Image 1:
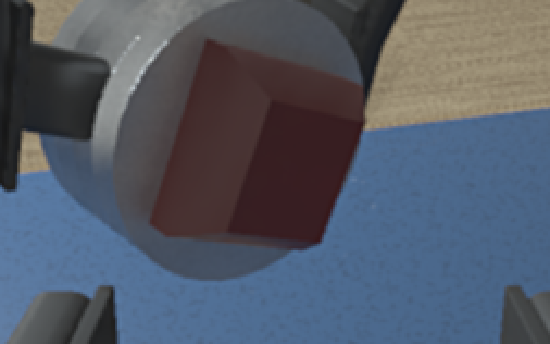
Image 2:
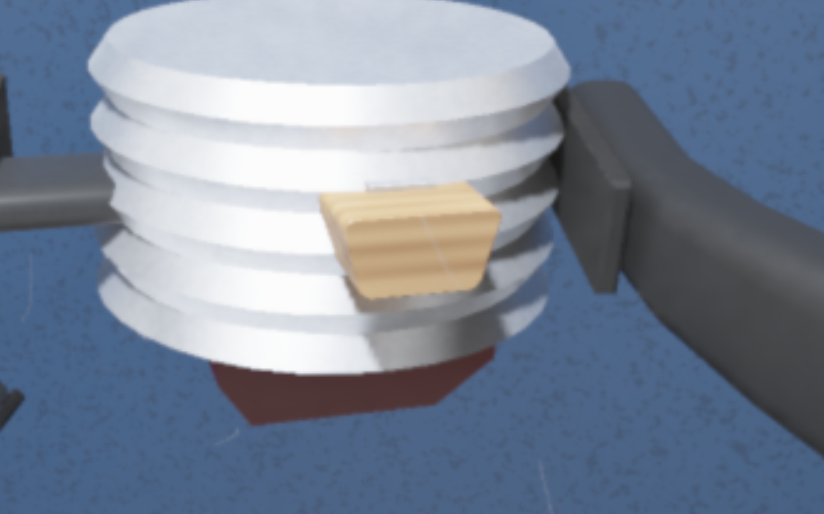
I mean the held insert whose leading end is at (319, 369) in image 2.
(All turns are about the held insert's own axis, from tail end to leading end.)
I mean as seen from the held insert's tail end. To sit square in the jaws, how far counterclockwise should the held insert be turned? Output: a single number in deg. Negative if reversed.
-12.6
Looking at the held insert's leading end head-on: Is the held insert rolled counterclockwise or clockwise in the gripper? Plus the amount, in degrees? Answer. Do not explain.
clockwise, 12.6°
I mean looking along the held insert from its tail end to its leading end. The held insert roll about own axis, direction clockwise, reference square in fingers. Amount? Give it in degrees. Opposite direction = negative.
-12.6
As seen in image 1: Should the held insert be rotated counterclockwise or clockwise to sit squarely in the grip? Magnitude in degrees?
counterclockwise, 12.6°
